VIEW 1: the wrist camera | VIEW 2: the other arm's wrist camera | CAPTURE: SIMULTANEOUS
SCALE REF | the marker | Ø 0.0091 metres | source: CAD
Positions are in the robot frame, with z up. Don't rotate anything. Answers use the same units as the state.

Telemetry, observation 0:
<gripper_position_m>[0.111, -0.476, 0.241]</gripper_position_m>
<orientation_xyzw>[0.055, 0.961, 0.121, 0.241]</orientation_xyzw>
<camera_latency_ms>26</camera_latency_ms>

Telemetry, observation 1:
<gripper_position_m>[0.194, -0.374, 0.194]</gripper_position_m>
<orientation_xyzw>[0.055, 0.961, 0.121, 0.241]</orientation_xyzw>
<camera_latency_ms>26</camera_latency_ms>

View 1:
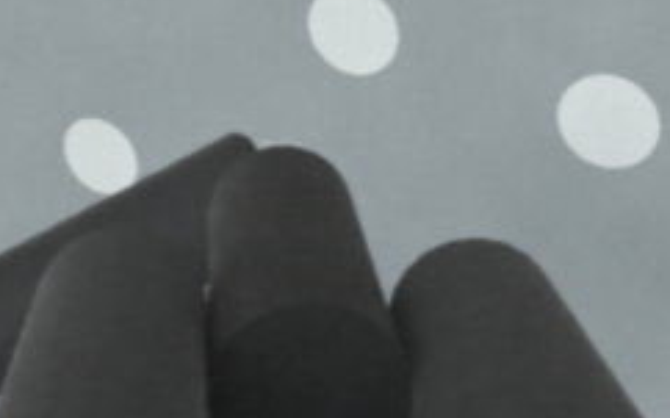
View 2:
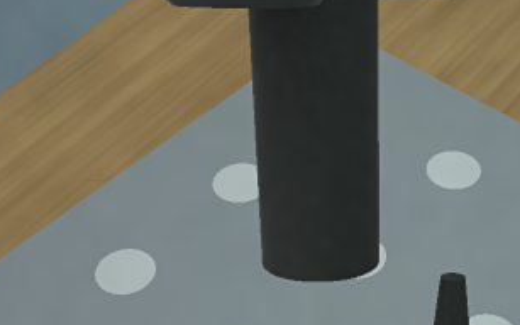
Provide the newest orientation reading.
[0.055, 0.961, 0.121, 0.241]
